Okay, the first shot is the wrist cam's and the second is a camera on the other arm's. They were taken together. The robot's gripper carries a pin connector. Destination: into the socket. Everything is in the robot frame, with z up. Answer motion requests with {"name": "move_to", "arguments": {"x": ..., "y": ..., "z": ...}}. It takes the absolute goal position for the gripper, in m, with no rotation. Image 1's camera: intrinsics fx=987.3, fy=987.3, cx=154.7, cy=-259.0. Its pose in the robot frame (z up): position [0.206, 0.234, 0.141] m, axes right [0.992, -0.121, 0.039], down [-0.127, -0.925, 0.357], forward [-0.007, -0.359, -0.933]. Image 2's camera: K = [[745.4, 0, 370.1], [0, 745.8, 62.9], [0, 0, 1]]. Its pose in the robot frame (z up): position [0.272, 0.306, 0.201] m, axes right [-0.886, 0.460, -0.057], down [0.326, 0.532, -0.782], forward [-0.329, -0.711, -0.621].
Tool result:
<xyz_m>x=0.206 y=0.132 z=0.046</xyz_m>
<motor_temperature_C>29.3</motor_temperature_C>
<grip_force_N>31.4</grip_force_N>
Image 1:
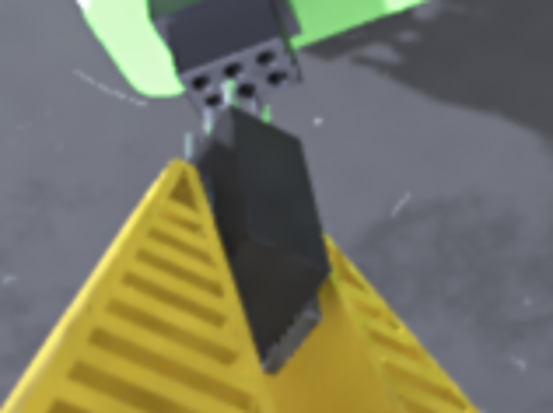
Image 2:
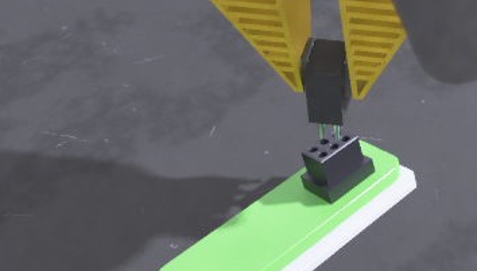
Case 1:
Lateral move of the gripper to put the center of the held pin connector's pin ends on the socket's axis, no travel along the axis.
{"name": "move_to", "arguments": {"x": 0.209, "y": 0.133, "z": 0.046}}
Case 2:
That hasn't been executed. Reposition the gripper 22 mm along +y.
{"name": "move_to", "arguments": {"x": 0.206, "y": 0.154, "z": 0.046}}
